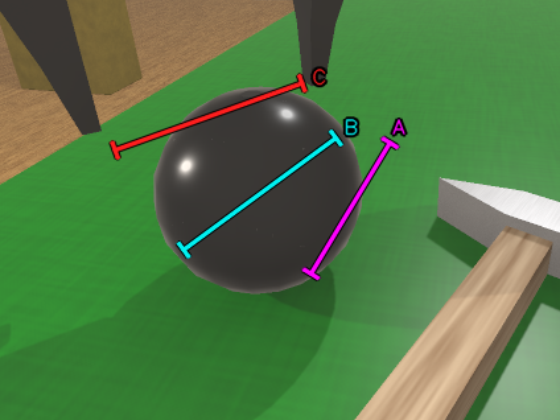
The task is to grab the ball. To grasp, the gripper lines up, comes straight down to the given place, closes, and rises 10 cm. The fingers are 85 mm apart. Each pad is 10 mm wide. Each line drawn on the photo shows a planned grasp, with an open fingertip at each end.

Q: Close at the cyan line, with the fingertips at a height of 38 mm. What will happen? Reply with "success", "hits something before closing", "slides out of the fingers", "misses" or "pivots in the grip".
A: success
